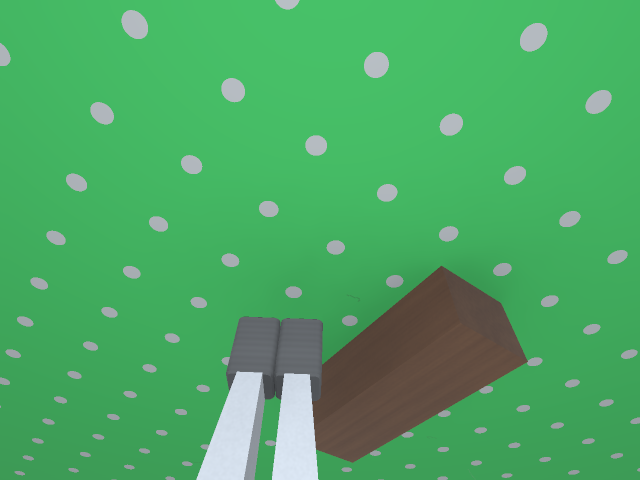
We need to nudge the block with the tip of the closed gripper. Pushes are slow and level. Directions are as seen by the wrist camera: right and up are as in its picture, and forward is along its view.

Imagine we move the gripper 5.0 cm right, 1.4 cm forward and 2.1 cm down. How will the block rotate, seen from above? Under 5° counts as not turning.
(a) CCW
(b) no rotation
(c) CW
c

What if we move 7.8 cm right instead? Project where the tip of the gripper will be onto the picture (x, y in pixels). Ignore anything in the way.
(566, 330)

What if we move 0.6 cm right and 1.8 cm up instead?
(304, 264)

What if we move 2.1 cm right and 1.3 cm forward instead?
(355, 320)

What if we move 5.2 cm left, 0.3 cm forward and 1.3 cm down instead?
(96, 374)
